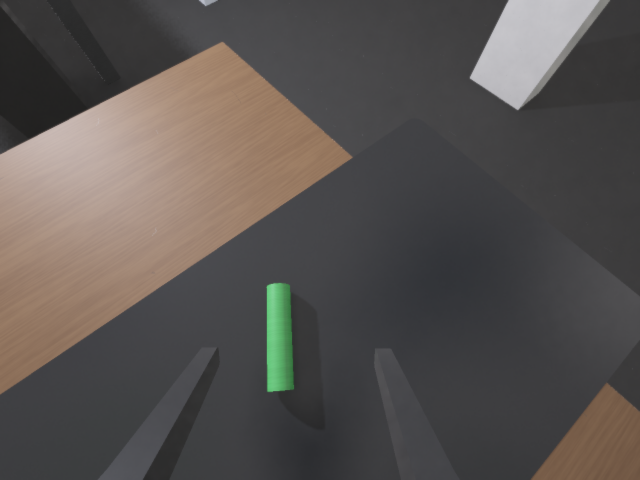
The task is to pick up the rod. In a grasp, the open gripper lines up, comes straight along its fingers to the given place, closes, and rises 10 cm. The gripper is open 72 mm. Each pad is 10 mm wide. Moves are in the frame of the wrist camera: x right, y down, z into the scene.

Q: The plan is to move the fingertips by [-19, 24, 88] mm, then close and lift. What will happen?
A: It's held firmly, and lifts cleanly.
